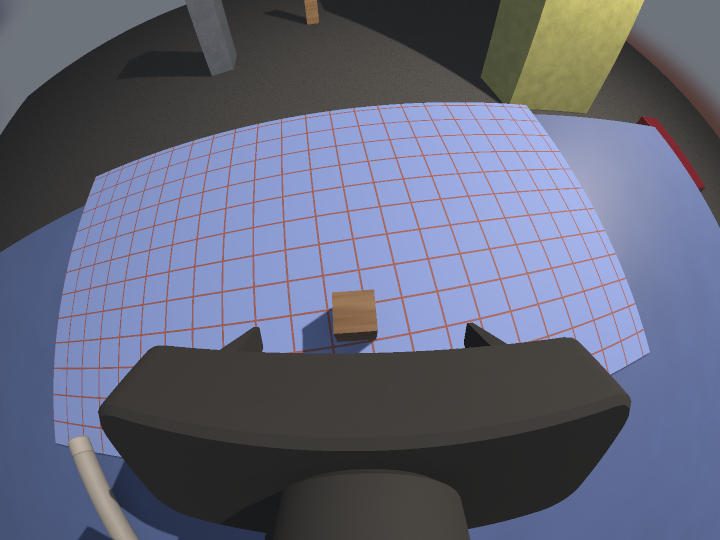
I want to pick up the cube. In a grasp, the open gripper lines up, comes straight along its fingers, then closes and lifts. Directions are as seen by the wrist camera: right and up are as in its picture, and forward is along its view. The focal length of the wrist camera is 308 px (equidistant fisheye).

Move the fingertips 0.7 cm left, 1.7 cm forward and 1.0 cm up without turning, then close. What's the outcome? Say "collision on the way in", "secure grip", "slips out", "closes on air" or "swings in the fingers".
secure grip

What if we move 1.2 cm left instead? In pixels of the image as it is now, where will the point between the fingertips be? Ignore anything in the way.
[337, 337]

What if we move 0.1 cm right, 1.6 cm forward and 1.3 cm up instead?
[364, 305]

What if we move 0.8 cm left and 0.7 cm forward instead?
[347, 334]
